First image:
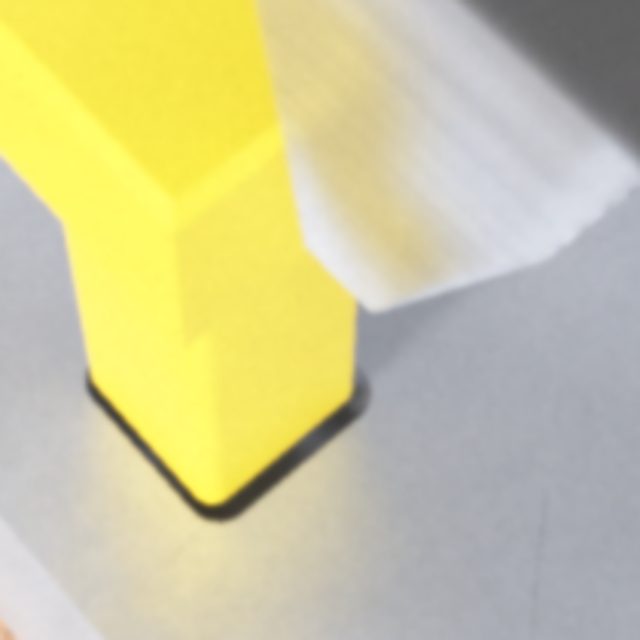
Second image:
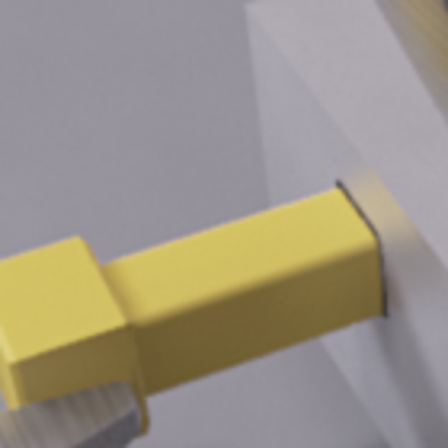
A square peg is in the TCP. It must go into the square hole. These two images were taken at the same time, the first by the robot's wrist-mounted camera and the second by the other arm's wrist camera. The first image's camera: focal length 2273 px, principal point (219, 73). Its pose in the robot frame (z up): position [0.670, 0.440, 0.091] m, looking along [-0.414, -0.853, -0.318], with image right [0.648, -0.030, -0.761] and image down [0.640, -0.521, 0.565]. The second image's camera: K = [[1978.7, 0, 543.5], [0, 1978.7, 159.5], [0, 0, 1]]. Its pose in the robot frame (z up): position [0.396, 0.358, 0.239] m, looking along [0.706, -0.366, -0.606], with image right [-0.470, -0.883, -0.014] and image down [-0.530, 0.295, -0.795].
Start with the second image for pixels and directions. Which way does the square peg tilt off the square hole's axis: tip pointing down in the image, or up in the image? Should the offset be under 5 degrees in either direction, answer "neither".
neither
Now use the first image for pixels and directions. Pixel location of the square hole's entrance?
(227, 386)
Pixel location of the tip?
(221, 380)
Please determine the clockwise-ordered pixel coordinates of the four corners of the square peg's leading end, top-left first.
(91, 372), (232, 263), (353, 389), (211, 505)
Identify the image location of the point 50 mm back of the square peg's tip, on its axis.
(198, 39)
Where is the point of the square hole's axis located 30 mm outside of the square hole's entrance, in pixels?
(215, 204)
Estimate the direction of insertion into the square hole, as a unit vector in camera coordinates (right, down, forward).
[0.03, 0.52, 0.85]
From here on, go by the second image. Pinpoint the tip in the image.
(362, 251)
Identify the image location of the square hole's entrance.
(361, 249)
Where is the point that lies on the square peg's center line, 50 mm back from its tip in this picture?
(38, 360)
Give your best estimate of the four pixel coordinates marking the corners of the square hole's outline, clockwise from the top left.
(334, 172), (381, 236), (389, 325), (343, 260)
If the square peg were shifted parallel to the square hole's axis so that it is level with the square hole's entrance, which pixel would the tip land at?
(363, 250)
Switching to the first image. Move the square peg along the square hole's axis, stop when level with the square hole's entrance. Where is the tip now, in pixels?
(222, 381)
